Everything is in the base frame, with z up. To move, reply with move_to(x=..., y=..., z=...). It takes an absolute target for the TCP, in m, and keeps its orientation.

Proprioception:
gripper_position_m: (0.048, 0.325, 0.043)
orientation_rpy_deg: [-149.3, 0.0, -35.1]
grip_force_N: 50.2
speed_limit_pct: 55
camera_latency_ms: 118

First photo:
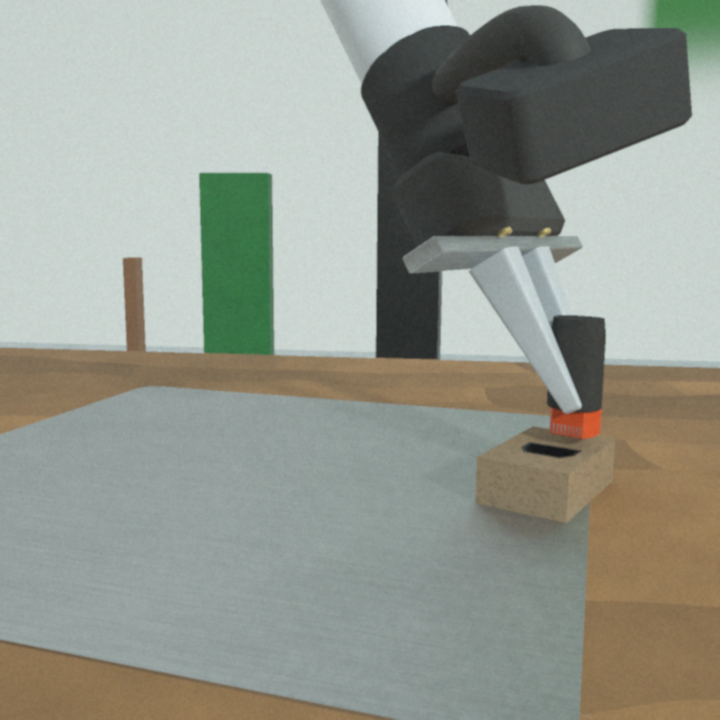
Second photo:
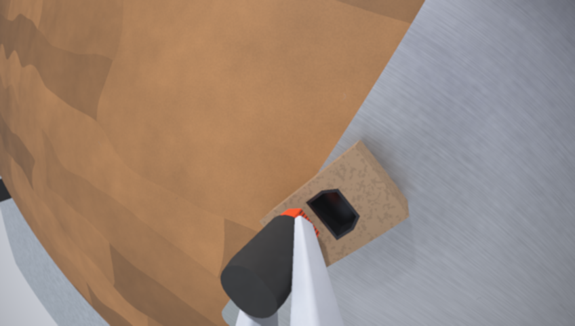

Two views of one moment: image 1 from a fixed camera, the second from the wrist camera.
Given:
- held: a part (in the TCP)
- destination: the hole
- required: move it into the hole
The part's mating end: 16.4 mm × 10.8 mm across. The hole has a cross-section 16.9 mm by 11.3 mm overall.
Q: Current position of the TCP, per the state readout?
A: (0.048, 0.325, 0.043)
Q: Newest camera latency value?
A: 118 ms
